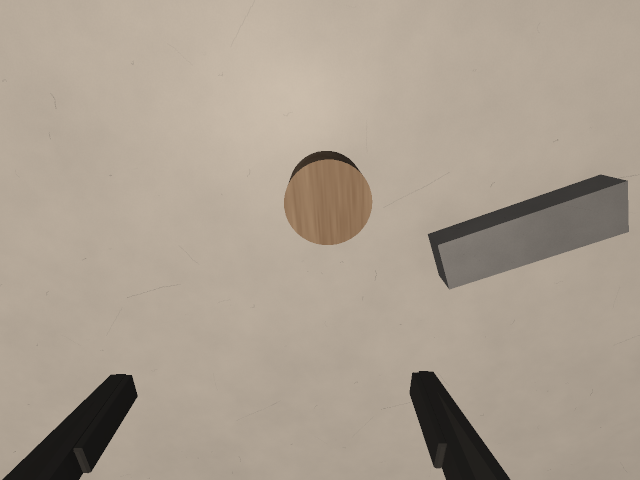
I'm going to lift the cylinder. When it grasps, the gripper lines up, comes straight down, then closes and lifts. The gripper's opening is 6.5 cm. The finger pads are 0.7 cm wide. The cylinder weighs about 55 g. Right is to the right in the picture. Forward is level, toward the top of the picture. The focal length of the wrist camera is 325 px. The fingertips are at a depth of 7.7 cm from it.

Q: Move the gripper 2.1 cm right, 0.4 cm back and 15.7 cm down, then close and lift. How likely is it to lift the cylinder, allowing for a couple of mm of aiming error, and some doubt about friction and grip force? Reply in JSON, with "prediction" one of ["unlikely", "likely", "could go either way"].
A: {"prediction": "likely"}

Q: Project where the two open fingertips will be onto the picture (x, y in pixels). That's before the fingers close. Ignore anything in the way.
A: [283, 209] and [377, 208]

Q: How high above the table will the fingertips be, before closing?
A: 1.5 cm

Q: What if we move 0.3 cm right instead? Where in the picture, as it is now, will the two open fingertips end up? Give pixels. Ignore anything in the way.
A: [149, 384] and [423, 382]
